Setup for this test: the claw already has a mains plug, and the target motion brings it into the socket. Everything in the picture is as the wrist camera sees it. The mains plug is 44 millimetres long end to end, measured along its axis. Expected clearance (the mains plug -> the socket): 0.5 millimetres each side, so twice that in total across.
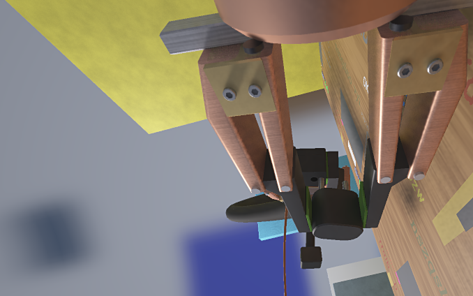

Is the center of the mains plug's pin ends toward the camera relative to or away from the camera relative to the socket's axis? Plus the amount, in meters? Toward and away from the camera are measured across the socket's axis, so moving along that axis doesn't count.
0.0007 m toward
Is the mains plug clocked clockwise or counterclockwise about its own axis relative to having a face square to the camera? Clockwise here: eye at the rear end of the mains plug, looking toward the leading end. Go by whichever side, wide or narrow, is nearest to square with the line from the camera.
Clockwise
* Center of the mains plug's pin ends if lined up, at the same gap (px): (301, 181)
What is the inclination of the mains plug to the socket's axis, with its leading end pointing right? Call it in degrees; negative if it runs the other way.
-2
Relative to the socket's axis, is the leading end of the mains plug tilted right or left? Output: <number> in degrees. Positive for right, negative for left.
-2
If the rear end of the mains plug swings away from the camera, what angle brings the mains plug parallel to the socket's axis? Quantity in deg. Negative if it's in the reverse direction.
1
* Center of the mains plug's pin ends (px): (333, 180)
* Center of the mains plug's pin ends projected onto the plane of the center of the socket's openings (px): (333, 178)
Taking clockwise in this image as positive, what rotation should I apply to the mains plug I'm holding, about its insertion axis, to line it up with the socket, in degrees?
-15°
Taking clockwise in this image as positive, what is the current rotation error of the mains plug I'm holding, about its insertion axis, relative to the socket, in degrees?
+15°
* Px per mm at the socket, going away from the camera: 0.8
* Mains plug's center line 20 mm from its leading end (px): (335, 202)
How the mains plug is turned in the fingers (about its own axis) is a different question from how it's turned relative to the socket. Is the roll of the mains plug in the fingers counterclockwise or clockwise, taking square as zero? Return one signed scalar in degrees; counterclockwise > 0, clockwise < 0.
-20
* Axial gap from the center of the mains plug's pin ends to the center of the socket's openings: 0.0013 m
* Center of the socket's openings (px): (301, 179)
